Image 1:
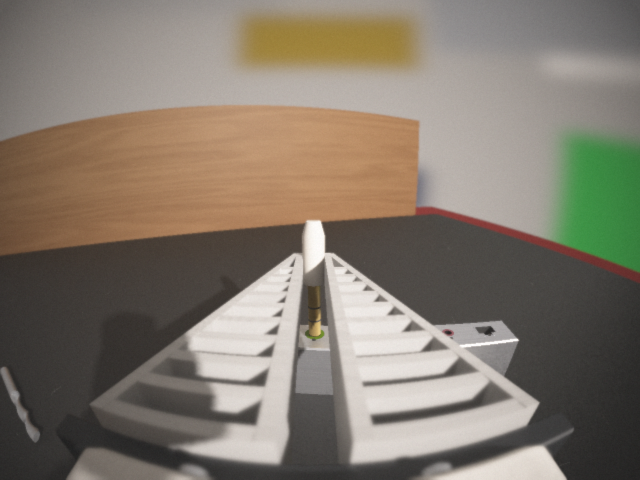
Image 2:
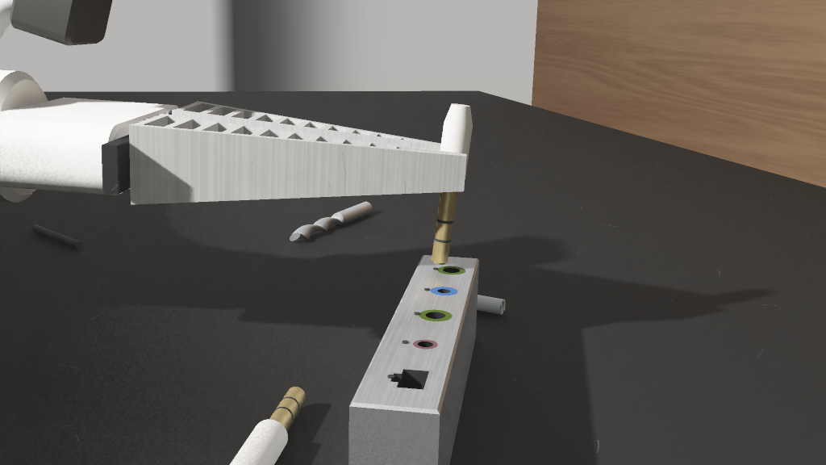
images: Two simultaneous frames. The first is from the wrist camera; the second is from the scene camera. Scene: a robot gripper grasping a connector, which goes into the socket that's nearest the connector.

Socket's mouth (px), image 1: (314, 333)
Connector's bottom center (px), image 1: (314, 334)
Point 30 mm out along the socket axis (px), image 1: (314, 285)
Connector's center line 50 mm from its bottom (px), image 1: (313, 243)
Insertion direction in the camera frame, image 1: [-0.01, 0.96, 0.28]
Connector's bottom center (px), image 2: (439, 263)
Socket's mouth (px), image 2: (451, 270)
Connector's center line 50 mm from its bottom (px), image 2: (456, 134)
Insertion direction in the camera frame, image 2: [-0.03, 0.97, 0.25]
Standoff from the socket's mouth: 2.7 mm
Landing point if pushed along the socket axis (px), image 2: (439, 269)
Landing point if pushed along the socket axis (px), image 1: (314, 338)
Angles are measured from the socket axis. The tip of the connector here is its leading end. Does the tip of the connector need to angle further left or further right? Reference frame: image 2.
Further right
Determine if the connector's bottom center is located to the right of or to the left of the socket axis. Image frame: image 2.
Left
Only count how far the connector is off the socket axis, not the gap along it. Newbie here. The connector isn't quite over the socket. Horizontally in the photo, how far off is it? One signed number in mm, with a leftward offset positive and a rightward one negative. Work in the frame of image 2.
+4.8 mm
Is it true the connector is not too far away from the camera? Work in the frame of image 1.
Yes
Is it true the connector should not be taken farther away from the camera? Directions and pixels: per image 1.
No
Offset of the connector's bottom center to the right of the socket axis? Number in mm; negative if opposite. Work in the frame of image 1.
0.0
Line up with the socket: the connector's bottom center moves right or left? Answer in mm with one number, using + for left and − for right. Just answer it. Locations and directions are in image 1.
0.0
